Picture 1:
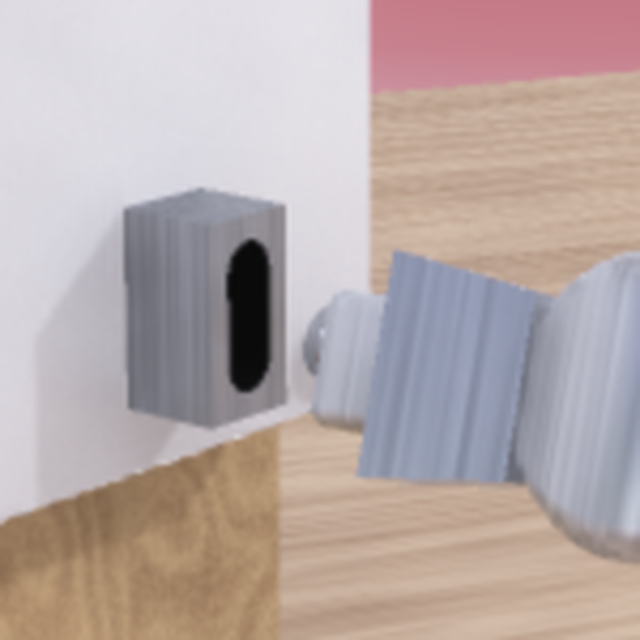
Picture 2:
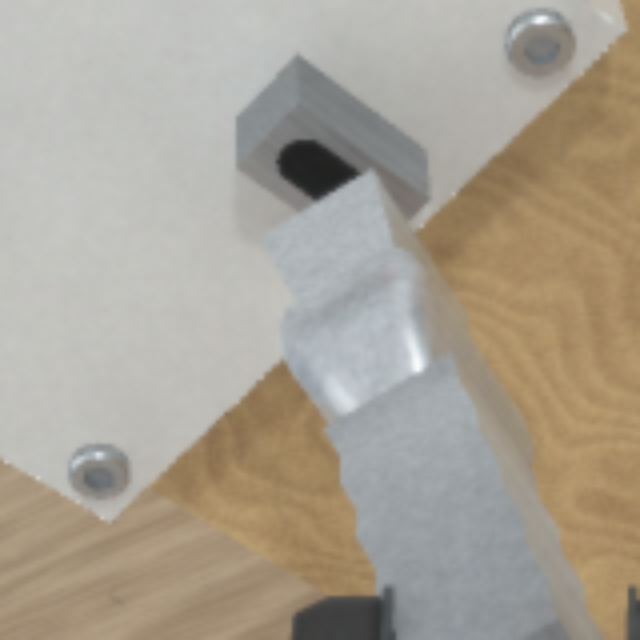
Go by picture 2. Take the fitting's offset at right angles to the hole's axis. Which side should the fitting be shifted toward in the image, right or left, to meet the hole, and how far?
Left, 1 mm
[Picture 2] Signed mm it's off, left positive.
-1 mm
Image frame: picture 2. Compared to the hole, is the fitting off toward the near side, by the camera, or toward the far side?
Toward the far side, 1 mm.
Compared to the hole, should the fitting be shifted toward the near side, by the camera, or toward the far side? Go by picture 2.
Toward the near side, 1 mm.
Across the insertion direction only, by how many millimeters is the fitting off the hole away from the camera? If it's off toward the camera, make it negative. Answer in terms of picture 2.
+1 mm
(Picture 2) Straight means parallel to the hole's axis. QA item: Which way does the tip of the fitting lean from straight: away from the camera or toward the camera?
The tip leans 8° away from the camera.
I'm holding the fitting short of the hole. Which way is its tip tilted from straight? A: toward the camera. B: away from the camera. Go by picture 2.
B
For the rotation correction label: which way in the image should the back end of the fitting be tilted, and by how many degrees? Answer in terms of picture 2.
Left, 8°
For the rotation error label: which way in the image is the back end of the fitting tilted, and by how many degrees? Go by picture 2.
Right, 8°
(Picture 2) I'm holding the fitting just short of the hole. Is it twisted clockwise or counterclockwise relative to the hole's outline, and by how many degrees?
Clockwise, 19 degrees.
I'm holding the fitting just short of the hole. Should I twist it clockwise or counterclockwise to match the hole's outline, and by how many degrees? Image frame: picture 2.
Counterclockwise, 19 degrees.
